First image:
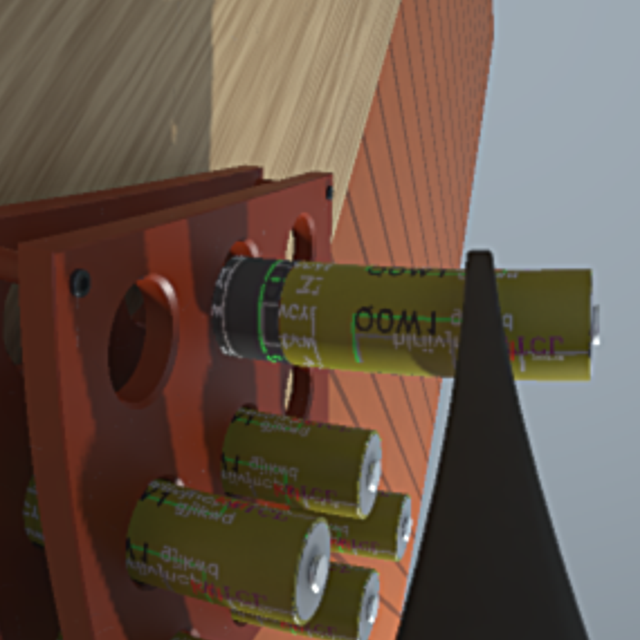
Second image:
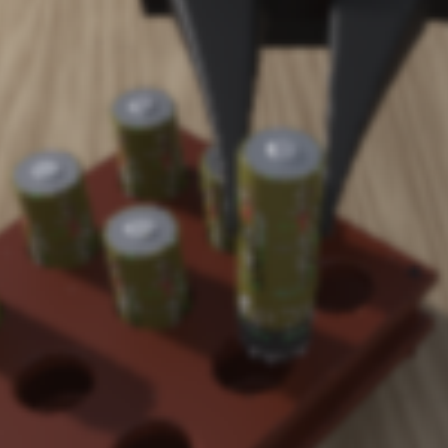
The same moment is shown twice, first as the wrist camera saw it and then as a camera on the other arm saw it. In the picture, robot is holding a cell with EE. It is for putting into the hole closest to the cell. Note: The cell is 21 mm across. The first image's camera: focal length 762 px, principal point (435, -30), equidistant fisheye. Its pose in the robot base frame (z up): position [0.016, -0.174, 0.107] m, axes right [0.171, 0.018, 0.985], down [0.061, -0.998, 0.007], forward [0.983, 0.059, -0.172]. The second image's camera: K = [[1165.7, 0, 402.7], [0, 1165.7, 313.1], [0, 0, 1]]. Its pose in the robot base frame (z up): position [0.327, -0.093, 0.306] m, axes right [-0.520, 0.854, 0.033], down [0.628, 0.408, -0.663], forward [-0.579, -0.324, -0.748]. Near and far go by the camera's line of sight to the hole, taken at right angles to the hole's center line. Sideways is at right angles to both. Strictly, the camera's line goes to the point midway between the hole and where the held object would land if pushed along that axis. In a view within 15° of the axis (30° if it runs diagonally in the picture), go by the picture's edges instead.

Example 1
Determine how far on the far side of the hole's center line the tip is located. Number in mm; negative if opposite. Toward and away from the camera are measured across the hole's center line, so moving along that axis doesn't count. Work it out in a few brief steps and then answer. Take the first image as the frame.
The first image: tip at (235, 305), hole at (240, 291)
The second image: tip at (275, 334), hole at (251, 363)
Let g be the gap along the axis, d the offset away from the first image's camera, and s the offset downward in the first image
s ≈ 3.2 mm
In the first image it looks -0.7 mm out along the axis: 0.92 g + 0.39 d = -0.7
In the second image it looks 7.8 mm across the axis (right is positive): -0.9 d - 0.44 s = 7.8
Solving: g = 3.6 mm, d = -10.2 mm
Answer: -10.2
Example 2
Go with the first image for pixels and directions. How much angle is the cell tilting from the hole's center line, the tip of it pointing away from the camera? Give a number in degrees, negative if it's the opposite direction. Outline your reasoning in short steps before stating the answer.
If it were straight, the cell would be seen about 67° from end-on
It's seen about 63° from end-on
Its back end leans 67 - 63 = 4° closer to the camera, so its tip points farther from the camera
Answer: 4
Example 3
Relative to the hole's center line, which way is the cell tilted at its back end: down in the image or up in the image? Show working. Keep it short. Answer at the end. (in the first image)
Tip at (235, 305)
50 mm back along its center line: (482, 324)
If it were straight, that would be at (484, 334)
The difference has a component of 9.9 px up in the image
At about 5.21 px/mm, that's 9.9 / 5.21 = 1.9 mm
Its back end leans asin(1.9 / 50) = 2° that way, so its tip points down in the image
Answer: Up
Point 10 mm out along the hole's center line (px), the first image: (283, 298)
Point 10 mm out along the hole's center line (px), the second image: (249, 341)
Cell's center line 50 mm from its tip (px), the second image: (280, 210)
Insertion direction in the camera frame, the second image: [-0.03, 0.66, 0.75]
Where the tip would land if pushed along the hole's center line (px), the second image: (276, 341)
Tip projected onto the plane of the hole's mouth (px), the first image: (219, 303)
